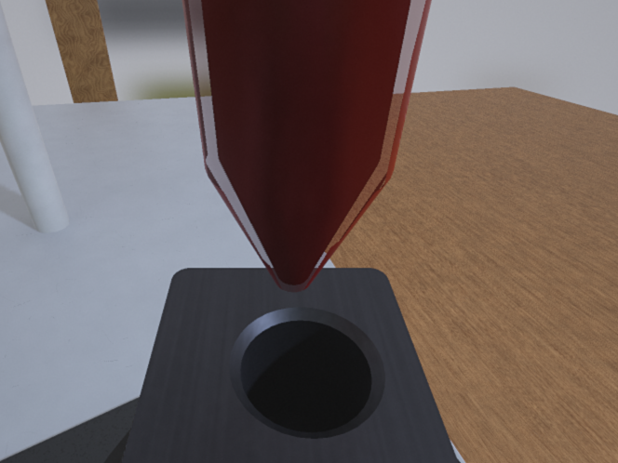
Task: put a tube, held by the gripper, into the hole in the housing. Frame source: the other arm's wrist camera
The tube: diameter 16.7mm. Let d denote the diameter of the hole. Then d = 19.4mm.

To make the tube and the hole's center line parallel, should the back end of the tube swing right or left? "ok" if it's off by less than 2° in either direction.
ok

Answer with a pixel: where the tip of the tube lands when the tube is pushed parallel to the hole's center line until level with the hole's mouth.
[286, 366]

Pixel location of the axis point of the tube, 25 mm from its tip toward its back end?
[302, 28]

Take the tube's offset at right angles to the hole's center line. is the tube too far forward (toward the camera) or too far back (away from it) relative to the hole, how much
too far forward, 1.1 mm

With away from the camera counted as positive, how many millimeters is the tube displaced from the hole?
-1.1 mm

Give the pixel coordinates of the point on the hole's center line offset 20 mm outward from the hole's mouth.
[319, 255]

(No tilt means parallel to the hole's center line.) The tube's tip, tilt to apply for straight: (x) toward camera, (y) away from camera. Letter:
x

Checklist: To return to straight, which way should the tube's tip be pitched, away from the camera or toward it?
The tip should be pitched 2° toward the camera.

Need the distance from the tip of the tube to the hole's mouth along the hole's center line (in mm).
17.0 mm

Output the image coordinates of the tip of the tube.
[292, 279]

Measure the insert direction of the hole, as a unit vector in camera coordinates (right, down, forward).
[0.00, 0.76, 0.65]

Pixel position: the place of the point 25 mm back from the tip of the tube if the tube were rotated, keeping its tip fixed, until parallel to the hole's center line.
[310, 26]

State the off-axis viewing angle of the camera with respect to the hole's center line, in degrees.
36°

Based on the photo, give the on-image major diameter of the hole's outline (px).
135 px

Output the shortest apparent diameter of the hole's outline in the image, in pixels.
110 px

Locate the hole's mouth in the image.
[306, 362]
